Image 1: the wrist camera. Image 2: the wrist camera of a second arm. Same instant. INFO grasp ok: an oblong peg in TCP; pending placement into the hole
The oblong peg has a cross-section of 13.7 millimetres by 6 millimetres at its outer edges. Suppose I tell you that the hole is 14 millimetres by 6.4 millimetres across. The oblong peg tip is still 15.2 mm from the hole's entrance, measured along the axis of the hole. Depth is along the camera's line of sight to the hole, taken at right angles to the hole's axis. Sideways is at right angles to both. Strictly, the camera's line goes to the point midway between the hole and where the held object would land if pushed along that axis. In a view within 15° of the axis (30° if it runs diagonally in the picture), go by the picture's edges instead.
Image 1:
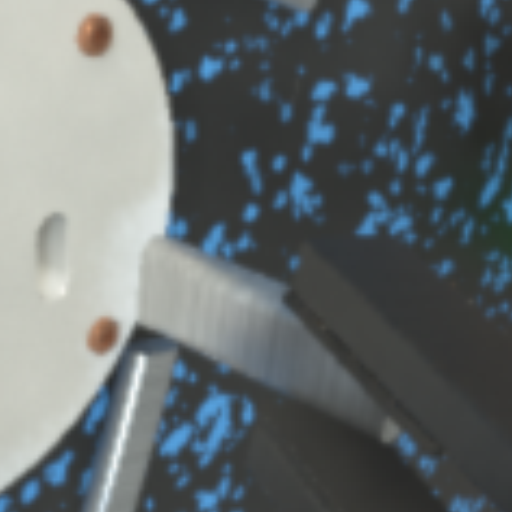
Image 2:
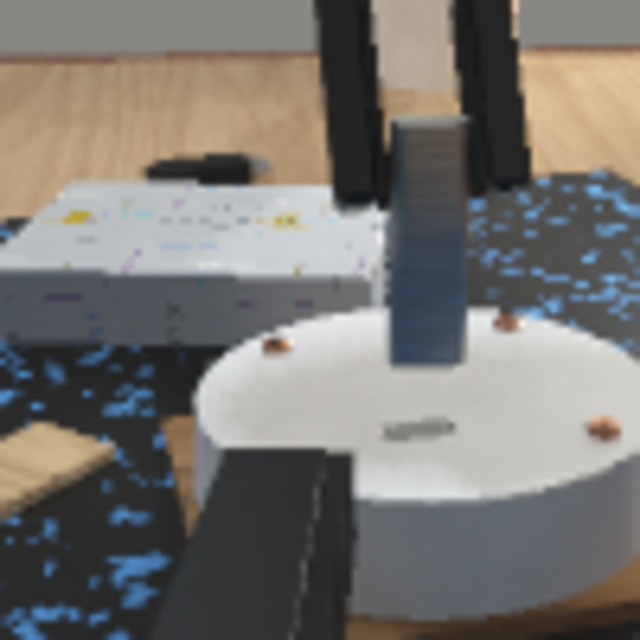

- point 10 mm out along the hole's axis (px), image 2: [418, 377]
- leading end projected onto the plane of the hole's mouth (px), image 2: [425, 442]
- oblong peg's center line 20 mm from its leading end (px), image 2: [428, 249]
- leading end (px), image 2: [426, 360]
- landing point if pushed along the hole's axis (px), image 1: [77, 244]
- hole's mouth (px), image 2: [417, 430]
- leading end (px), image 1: [152, 279]
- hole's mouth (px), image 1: [53, 258]
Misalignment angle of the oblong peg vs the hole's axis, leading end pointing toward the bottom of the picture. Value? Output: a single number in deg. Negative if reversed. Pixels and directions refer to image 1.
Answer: 0.6
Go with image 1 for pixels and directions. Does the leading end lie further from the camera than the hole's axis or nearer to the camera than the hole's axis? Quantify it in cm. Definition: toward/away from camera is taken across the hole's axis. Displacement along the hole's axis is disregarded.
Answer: 0.38 cm further
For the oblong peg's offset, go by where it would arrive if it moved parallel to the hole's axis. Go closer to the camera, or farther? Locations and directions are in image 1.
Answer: Closer.
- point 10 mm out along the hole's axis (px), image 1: [101, 281]
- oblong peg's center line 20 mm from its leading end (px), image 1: [262, 329]
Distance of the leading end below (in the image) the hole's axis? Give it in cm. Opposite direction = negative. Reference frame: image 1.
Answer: -0.32
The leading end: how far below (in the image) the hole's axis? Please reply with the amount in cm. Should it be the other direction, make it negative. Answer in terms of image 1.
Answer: -0.32
